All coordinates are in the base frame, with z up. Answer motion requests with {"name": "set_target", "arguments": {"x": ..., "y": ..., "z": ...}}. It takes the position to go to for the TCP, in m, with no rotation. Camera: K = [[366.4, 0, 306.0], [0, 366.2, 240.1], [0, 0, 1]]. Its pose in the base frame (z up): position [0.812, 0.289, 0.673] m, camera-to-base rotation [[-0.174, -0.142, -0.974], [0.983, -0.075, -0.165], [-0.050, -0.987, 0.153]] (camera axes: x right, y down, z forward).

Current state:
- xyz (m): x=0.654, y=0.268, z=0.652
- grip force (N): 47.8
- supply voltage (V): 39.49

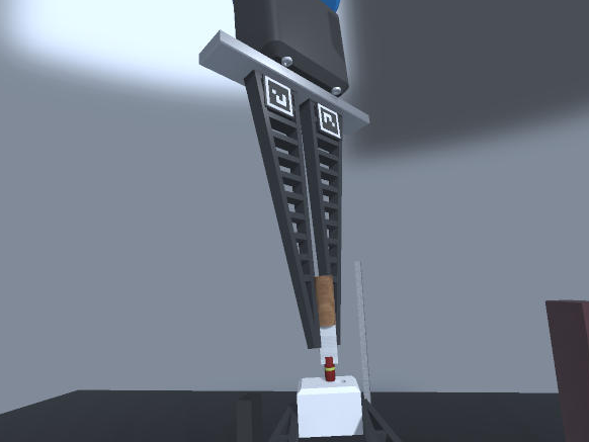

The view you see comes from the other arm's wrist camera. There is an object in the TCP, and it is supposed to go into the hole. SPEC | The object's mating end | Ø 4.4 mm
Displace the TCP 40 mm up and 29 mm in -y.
{"name": "set_target", "arguments": {"x": 0.654, "y": 0.239, "z": 0.692}}
